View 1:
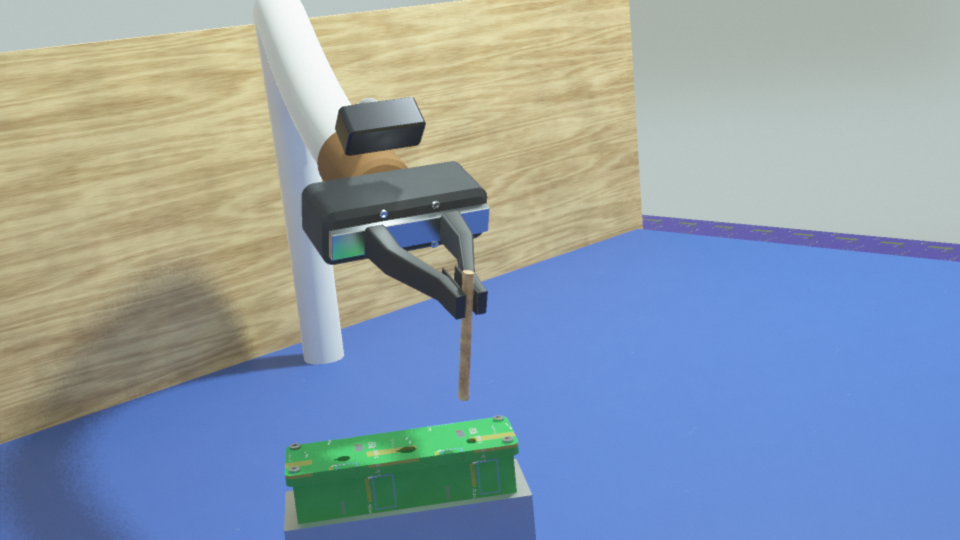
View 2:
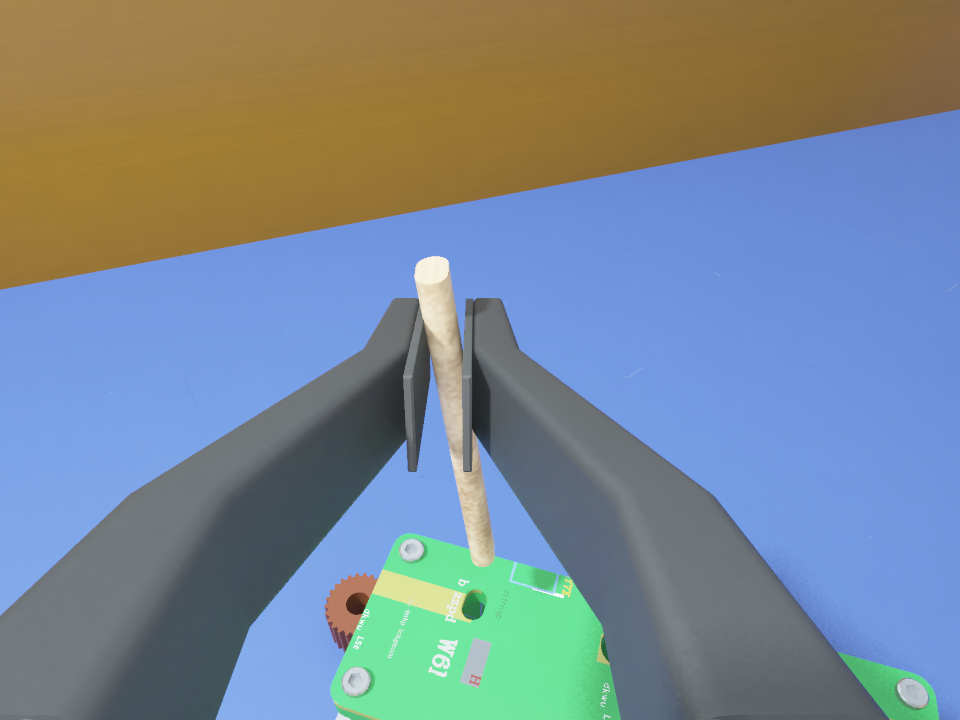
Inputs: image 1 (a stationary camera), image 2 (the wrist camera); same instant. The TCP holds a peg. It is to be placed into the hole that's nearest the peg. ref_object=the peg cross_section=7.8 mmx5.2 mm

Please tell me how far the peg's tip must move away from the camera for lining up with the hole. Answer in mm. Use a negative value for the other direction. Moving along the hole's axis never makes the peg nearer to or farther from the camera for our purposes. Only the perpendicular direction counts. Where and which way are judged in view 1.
0

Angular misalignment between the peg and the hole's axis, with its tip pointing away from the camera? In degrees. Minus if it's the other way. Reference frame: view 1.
1

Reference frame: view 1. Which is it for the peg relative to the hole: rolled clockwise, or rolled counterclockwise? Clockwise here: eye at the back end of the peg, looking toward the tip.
counterclockwise

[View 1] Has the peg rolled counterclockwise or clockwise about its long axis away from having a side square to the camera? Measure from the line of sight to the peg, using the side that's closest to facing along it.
counterclockwise

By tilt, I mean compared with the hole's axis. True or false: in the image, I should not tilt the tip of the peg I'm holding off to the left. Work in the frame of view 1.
True

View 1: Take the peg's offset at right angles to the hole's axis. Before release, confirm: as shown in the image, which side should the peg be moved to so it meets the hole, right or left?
Right

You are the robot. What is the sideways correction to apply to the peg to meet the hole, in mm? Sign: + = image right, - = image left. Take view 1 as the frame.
+2 mm

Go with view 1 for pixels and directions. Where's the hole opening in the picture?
(471, 440)

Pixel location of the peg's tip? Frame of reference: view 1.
(463, 398)

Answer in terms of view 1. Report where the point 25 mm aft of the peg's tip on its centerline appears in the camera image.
(465, 356)

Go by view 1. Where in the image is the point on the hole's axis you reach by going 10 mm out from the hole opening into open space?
(469, 424)

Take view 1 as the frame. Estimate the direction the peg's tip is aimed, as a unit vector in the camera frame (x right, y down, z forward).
[-0.04, 0.97, 0.25]

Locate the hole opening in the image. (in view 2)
(474, 603)

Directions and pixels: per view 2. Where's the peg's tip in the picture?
(483, 551)

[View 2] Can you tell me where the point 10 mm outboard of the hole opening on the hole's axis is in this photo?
(474, 584)

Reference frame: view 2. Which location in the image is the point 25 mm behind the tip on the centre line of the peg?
(469, 478)

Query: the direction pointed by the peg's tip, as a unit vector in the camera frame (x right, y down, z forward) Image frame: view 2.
[0.11, 0.76, 0.64]

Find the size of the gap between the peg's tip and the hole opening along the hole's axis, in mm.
26

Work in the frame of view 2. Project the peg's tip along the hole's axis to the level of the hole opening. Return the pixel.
(482, 606)

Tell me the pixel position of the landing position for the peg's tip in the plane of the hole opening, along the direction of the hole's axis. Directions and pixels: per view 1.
(467, 441)
